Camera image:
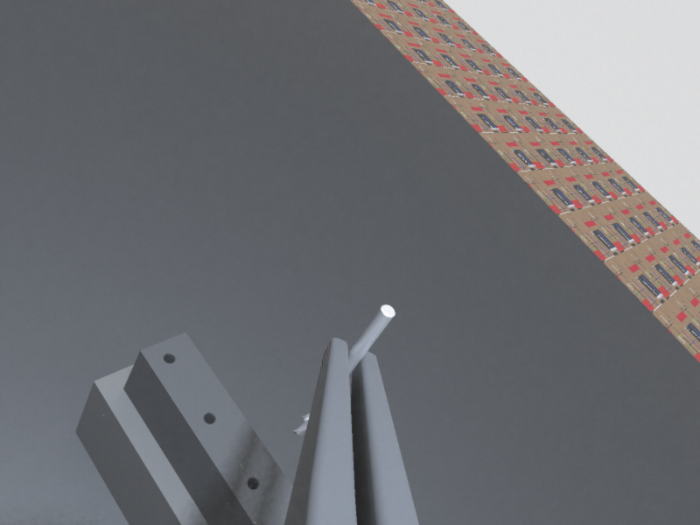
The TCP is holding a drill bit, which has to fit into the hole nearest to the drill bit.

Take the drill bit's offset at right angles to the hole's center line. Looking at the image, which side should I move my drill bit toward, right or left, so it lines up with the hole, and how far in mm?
Left, 0.7 mm
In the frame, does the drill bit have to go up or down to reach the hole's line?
It has to go down in the frame.
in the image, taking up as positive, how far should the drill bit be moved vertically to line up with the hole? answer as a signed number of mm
-2.5 mm
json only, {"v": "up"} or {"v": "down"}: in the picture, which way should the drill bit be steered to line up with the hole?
{"v": "down"}
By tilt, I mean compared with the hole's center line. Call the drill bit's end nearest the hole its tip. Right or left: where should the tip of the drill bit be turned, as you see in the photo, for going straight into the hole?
left
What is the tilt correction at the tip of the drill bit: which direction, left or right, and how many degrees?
Left, 5°
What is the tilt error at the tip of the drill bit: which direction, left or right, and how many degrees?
Right, 5°
